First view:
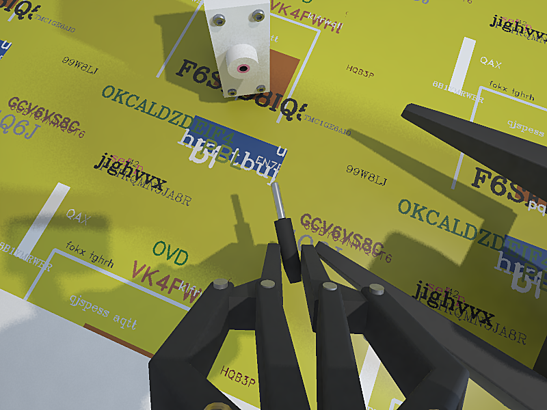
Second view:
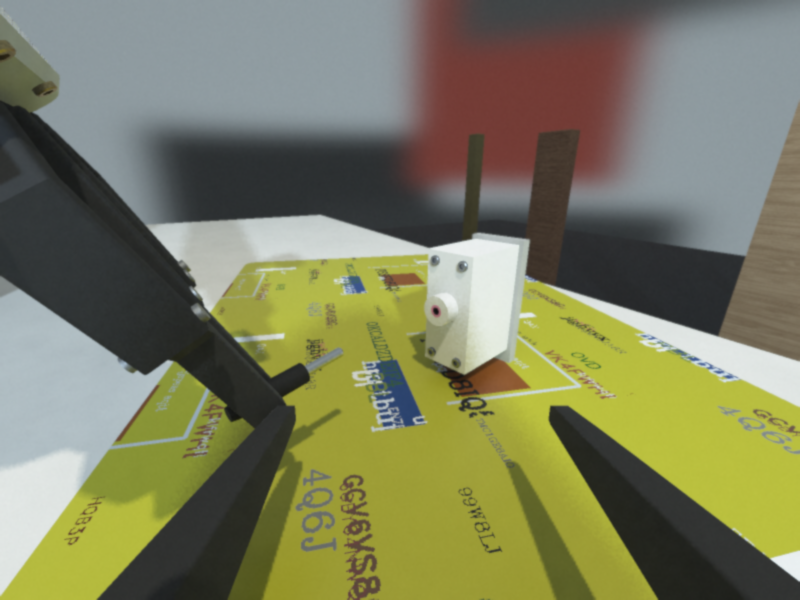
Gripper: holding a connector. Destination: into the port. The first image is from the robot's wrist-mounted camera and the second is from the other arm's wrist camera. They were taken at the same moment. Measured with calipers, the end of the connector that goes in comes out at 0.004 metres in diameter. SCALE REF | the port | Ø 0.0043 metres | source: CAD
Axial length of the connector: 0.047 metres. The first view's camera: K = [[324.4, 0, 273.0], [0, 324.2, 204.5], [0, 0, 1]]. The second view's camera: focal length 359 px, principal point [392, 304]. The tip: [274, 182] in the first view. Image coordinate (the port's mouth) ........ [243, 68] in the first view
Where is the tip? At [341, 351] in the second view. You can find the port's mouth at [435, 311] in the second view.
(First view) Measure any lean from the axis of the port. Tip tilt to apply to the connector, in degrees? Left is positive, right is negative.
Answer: -3°
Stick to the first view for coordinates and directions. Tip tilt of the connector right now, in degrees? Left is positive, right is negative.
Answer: +3°
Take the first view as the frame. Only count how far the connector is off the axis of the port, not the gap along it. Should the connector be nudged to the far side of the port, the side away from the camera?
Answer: Yes
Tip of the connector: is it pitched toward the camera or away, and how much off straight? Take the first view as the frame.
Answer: Toward, 7°
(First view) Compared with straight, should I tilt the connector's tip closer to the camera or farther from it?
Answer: Farther from the camera.
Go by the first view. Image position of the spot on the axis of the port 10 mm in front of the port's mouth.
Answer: [246, 84]
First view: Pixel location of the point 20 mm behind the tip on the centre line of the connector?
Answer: [283, 224]
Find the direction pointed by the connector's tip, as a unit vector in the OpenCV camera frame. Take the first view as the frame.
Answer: [-0.21, -0.97, 0.14]
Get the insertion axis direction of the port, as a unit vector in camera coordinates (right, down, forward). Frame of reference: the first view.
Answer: [-0.16, -0.95, 0.26]
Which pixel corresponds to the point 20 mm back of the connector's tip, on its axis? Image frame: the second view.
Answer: [299, 375]
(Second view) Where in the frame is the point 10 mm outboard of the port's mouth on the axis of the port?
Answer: [423, 316]
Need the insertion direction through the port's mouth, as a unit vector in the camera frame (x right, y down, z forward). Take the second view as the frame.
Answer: [0.73, -0.24, 0.64]
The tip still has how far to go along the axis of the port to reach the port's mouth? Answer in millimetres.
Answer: 65.9 mm
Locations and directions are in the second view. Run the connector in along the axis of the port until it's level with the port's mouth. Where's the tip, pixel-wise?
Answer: [444, 310]
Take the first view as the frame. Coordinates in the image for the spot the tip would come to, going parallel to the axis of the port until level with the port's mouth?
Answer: [254, 64]
